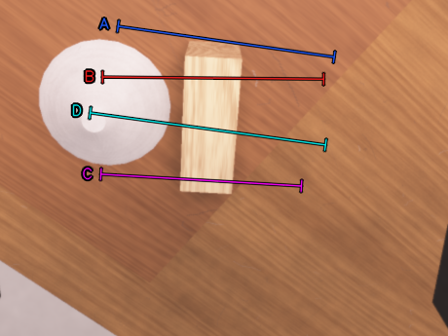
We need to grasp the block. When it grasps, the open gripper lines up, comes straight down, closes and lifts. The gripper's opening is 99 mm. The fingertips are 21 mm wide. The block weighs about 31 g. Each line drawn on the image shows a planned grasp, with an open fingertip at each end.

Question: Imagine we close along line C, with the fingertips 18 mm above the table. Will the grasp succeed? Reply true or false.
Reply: true
